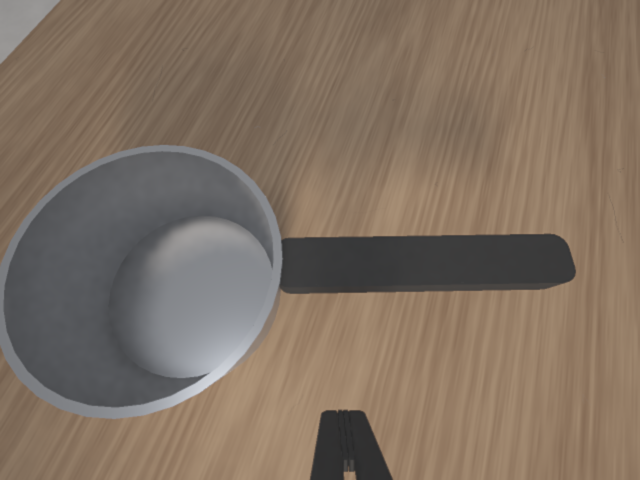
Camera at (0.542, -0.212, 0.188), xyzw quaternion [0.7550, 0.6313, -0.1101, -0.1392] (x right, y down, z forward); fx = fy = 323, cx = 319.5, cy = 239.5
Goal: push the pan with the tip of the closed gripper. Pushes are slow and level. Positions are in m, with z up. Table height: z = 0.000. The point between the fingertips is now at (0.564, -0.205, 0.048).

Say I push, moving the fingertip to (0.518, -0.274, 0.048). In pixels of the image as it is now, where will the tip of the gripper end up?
(158, 327)

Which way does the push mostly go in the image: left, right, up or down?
left

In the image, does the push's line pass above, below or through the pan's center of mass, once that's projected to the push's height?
Below it

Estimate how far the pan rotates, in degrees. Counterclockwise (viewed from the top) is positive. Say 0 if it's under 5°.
-28
